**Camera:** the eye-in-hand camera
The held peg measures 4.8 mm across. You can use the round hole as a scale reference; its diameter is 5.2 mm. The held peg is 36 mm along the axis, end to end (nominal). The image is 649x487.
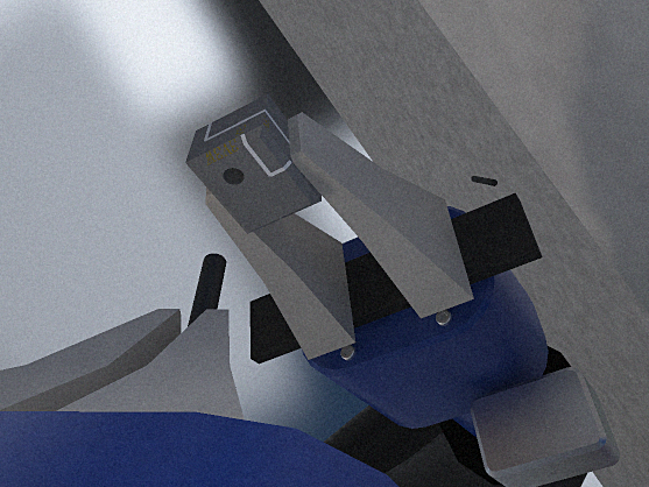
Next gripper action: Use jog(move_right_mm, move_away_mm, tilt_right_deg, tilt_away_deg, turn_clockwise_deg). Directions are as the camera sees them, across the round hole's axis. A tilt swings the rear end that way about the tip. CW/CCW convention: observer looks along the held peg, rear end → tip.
jog(0.0, 0.0, 0, 0, 0)
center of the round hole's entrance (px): [233, 176]
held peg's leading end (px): [214, 261]
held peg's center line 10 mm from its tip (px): [206, 298]
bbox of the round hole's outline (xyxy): [223, 168, 244, 184]
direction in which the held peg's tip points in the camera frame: [0.01, -0.55, 0.84]
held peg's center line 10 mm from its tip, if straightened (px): [206, 298]
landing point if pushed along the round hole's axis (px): [233, 176]
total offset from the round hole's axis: 0 mm
